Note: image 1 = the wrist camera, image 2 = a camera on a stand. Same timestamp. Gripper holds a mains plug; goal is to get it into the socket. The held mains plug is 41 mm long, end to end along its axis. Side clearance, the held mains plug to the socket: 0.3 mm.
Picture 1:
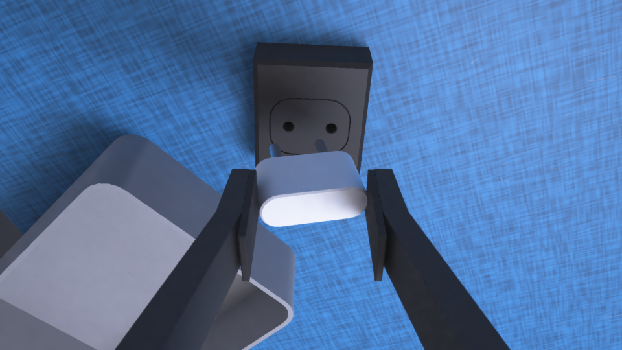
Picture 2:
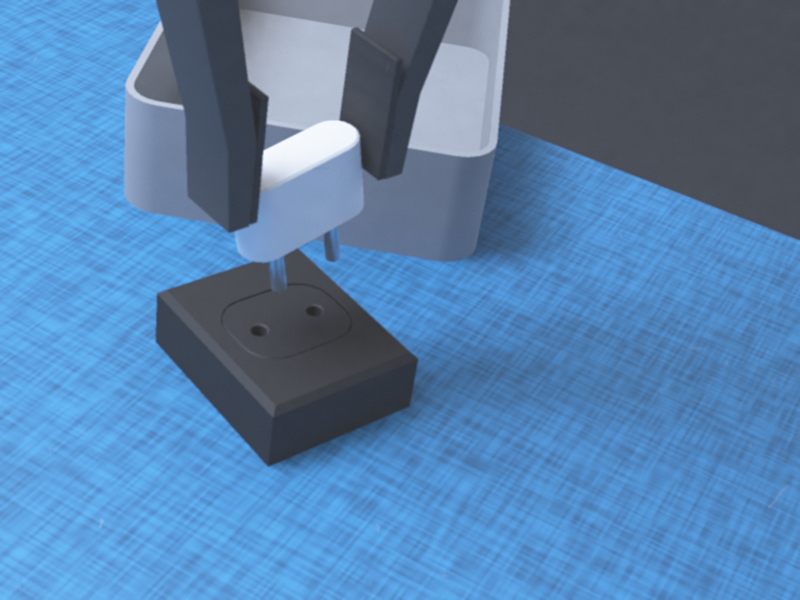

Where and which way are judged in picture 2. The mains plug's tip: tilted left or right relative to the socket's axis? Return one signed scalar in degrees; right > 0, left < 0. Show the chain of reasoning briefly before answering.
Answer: Tip at [306, 273]
30 mm back along its center line: [297, 188]
If it were straight, that would be at [316, 183]
The difference has a component of 18.3 px left
At about 3.75 px/mm, that's 18.3 / 3.75 = 4.9 mm
Its rear end leans asin(4.9 / 30) = 9° that way, so its tip points right
=> +9
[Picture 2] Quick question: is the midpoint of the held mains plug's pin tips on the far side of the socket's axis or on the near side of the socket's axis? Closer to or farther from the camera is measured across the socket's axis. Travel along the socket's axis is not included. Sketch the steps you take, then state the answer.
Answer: Picture 2: tip at [306, 273], socket at [287, 319]
Picture 1: tip at [296, 145], socket at [309, 127]
Let g be the gap along the axis, d the offset away from picture 2's camera, and s the offset to the right in picture 2
s ≈ 4.0 mm
In picture 2 it looks 13.7 mm out along the axis: 0.78 g + 0.62 d = 13.7
In picture 1 it looks -5.3 mm across the axis (right is positive): -0.65 d - 0.76 s = -5.3
Solving: g = 14.8 mm, d = 3.5 mm
=> far side
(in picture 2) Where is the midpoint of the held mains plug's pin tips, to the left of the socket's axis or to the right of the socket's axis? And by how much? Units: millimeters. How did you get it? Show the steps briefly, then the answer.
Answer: Tip at [306, 273], socket at [287, 319]
Gap along the axis ≈ 14.7 mm
Pushed straight in, it lands at [301, 314]
Its miss has a component of 14.1 px right
Scale that way ≈ 3.49 px/mm
Offset = 14.1 / 3.49 = 4.0 mm
=> right, 4.0 mm
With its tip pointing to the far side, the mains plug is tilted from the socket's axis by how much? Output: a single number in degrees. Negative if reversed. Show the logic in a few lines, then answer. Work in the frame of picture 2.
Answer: If it were straight, the mains plug would be seen about 54° from end-on
It's seen about 49° from end-on
Its rear end leans 54 - 49 = 5° to the near side, so its tip points to the far side
=> +5
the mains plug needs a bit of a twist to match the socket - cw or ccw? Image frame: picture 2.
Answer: cw
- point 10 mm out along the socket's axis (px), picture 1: [309, 139]
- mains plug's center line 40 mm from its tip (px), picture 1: [314, 205]
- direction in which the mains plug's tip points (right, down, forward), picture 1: [-0.18, -0.59, 0.79]
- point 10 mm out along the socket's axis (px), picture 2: [289, 292]
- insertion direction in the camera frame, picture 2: [-0.13, 0.79, 0.60]
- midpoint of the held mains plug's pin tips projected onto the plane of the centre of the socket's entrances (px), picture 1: [297, 127]
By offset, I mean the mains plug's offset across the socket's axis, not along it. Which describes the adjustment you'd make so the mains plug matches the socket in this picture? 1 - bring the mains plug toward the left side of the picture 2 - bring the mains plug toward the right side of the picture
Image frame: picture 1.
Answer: 2
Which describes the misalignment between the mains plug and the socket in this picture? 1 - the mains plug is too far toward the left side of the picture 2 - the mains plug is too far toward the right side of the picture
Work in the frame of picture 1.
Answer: 1
